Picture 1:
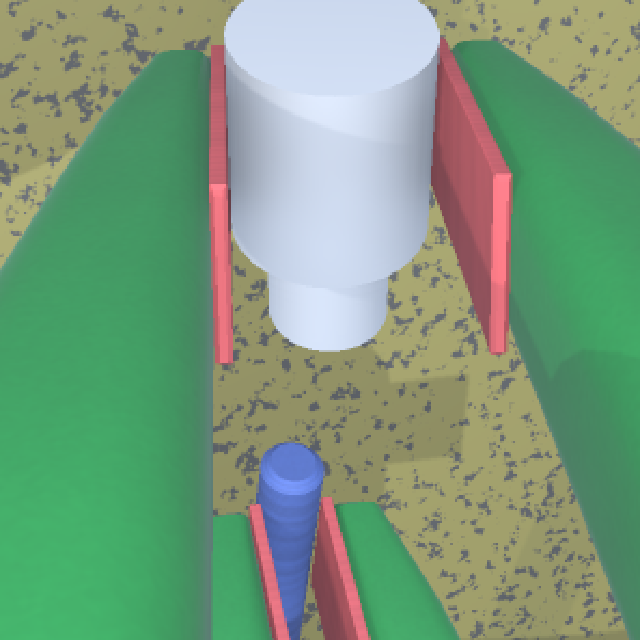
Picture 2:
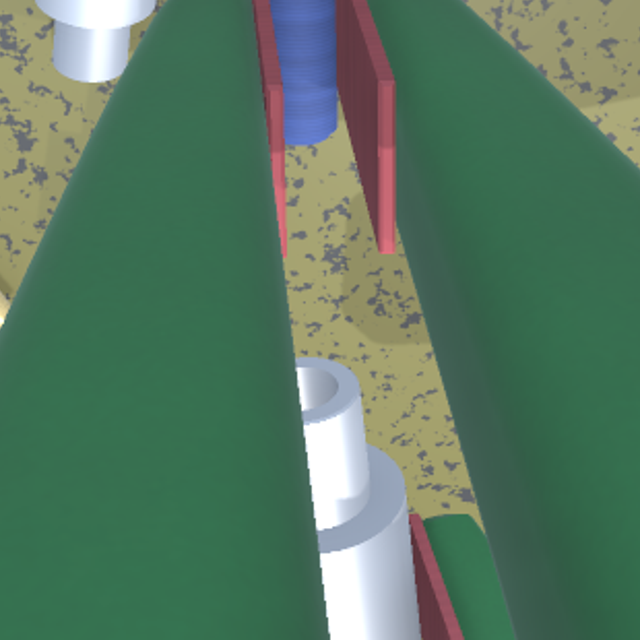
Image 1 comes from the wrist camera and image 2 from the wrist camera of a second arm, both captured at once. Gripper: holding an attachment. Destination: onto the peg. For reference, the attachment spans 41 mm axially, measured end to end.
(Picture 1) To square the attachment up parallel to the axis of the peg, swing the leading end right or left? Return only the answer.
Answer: left
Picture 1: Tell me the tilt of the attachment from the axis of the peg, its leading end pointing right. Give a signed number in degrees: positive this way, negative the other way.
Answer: +5.1
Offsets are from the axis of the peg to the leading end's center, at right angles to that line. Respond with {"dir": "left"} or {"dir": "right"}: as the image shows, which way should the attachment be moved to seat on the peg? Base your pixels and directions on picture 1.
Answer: {"dir": "left"}
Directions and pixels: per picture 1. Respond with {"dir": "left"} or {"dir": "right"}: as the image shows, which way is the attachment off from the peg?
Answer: {"dir": "right"}
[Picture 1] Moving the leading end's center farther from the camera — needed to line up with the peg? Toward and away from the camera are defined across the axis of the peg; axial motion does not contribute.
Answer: yes
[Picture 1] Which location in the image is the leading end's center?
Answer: (327, 309)
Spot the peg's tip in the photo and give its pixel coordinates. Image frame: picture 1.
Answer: (293, 461)
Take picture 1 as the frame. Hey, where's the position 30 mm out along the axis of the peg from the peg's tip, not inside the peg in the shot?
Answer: (313, 304)
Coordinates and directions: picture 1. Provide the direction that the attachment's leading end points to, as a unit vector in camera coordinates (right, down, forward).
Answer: [0.01, 0.84, 0.55]
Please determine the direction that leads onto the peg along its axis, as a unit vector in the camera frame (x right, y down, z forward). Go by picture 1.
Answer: [-0.08, 0.83, 0.55]
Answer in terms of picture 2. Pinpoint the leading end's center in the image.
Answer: (301, 388)
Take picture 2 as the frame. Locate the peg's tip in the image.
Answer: (301, 135)
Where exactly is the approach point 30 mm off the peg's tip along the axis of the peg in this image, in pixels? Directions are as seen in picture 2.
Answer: (306, 358)
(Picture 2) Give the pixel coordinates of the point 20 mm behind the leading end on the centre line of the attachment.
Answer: (318, 526)
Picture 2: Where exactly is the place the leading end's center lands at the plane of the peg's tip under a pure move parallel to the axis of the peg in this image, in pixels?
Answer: (295, 145)
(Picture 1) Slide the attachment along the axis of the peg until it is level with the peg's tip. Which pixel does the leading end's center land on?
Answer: (304, 480)
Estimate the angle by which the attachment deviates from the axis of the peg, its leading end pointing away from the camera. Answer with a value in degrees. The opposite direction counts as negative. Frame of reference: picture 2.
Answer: -1.4
